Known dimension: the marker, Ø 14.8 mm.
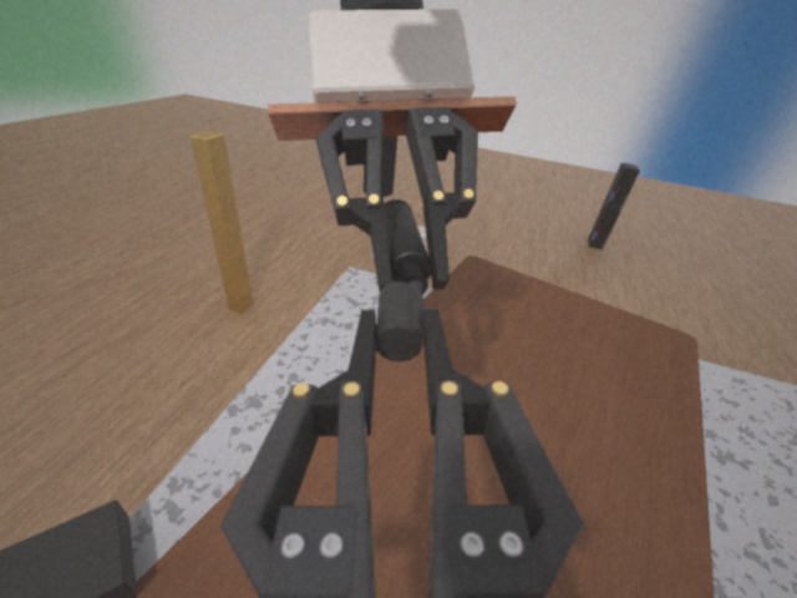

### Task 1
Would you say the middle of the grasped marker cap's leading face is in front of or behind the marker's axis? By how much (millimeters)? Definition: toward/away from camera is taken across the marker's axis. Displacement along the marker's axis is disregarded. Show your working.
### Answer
Leading end at [398, 298], marker at [417, 297]
Gap along the axis ≈ 2.2 mm
Pushed straight on, it lands at [398, 295]
Its miss has a component of 6.3 px toward the viewer
Scale that way ≈ 1.75 px/mm
Offset = 6.3 / 1.75 = 3.6 mm
Answer: In front, 3.6 mm
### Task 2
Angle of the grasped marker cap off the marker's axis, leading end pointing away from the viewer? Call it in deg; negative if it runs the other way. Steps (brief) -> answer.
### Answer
Leading end at [398, 298]
30 mm back along its center line: [398, 345]
If it were straight, that would be at [408, 345]
The difference has a component of 1.7 px toward the viewer
At about 1.88 px/mm, that's 1.7 / 1.88 = 0.9 mm
Its rear end leans asin(0.9 / 30) = 2° that way, so its leading end points away from the viewer
Answer: 2
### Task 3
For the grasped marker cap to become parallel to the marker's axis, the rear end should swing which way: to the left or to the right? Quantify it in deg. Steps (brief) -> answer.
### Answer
Leading end at [398, 298]
30 mm back along its center line: [398, 345]
If it were straight, that would be at [408, 345]
The difference has a component of 9.1 px to the left
At about 2.61 px/mm, that's 9.1 / 2.61 = 3.5 mm
Its rear end leans asin(3.5 / 30) = 7° that way, so its leading end points to the right
Answer: Right, 7 degrees
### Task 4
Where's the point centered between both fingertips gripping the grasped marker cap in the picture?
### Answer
[400, 324]
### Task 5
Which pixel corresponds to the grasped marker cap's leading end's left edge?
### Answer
[378, 301]
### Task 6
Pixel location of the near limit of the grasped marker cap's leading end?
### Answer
[394, 281]
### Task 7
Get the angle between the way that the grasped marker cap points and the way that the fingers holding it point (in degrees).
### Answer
0 degrees
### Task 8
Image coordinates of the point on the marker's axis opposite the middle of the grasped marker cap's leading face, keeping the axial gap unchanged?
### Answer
[418, 300]
